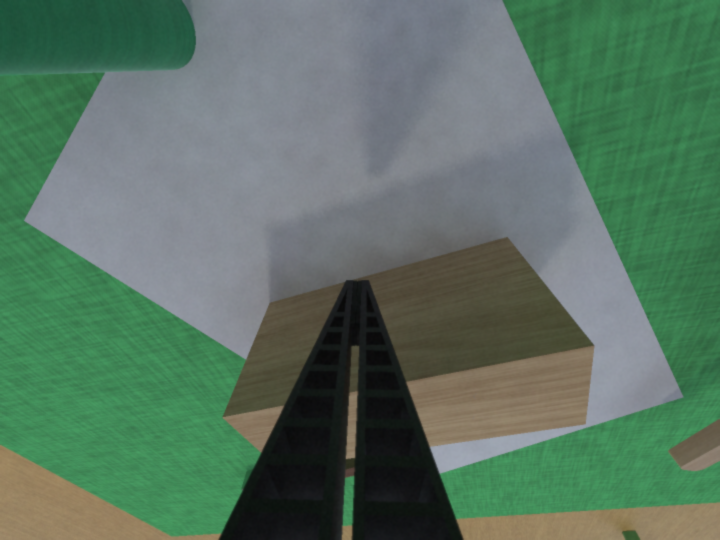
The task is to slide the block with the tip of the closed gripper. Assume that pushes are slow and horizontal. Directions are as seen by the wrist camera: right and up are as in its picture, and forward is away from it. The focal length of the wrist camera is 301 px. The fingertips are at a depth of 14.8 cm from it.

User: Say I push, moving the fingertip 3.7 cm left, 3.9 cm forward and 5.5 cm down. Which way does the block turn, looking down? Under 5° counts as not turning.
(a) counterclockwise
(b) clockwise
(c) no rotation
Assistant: a

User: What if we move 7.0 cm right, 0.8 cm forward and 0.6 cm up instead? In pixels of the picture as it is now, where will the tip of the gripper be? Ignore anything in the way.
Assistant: (491, 277)

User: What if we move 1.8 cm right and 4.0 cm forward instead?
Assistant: (387, 286)
